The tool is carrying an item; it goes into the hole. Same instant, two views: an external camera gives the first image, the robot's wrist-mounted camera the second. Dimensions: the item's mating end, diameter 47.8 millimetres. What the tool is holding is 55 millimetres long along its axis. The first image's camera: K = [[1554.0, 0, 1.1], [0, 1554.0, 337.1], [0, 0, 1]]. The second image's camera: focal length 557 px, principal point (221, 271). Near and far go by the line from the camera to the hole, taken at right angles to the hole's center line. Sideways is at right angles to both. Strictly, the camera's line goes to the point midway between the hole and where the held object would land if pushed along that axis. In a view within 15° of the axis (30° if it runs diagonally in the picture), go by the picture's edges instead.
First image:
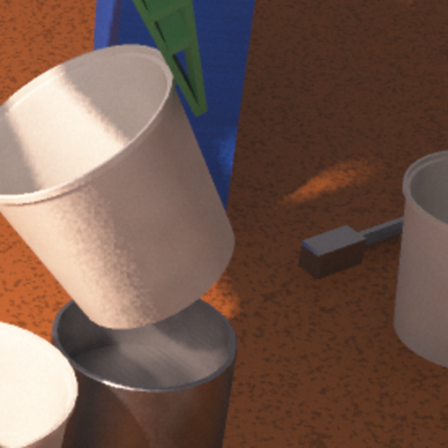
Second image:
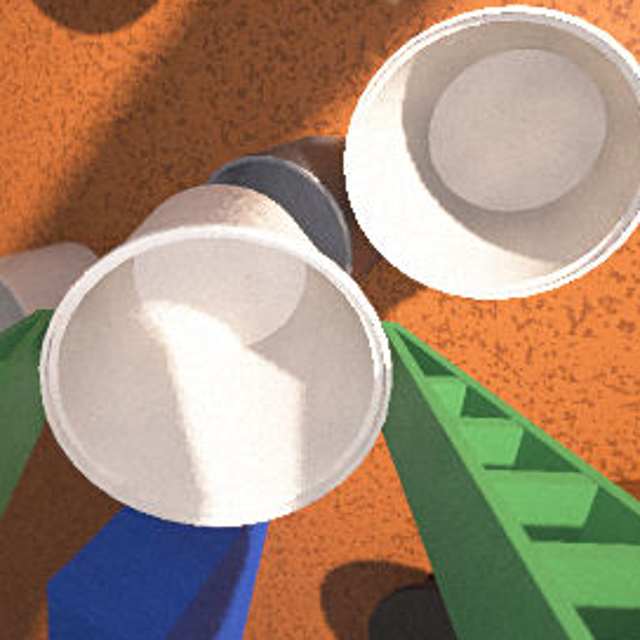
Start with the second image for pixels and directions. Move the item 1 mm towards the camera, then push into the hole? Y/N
No. Tilt the item's tail end 19 deg up in the image and 25 deg away from the camera, pivoting on its leading end. Then make that move, and push it straight in.
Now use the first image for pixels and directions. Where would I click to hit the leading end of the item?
(156, 267)
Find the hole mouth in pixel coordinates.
(144, 334)
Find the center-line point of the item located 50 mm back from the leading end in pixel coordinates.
(76, 134)
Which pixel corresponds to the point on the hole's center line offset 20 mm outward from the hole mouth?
(150, 276)
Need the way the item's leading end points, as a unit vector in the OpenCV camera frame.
[0.48, 0.69, 0.55]
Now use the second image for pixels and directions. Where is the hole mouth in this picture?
(263, 247)
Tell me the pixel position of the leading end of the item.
(219, 272)
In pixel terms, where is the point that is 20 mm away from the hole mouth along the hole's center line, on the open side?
(229, 268)
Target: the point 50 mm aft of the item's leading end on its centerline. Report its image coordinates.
(215, 376)
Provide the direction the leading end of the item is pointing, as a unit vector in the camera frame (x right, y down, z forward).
[0.01, -0.38, 0.93]
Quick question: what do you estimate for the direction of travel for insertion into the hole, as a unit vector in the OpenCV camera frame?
[0.52, -0.31, 0.79]
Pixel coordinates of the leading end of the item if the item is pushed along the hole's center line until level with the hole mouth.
(259, 248)
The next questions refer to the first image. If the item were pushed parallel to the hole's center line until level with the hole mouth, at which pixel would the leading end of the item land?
(149, 332)
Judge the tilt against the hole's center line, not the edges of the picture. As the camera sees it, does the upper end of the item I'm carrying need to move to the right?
Yes
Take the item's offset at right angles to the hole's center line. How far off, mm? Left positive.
-1 mm
